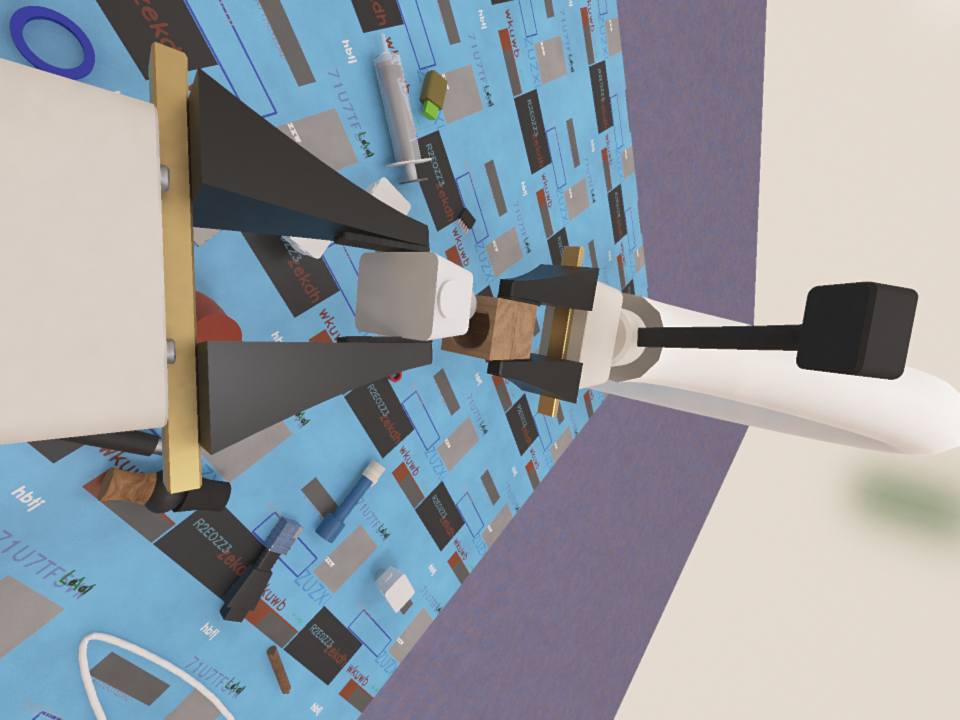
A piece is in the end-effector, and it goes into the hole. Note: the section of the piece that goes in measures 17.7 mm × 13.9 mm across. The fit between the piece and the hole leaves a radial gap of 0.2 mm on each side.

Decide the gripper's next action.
Roll the piece 3 deg clockwise, as seen from its back end. Move the piece 7 mm toward the bottom of the picture and 1 mm to the near side. Then push it straight in.

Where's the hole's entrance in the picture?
(468, 325)

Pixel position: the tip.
(462, 304)

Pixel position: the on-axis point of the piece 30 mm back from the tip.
(407, 296)

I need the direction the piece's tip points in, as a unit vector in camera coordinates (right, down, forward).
[0.55, -0.02, 0.84]

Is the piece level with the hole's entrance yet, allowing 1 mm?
no

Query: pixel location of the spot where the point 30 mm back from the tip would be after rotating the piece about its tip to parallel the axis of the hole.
(407, 296)
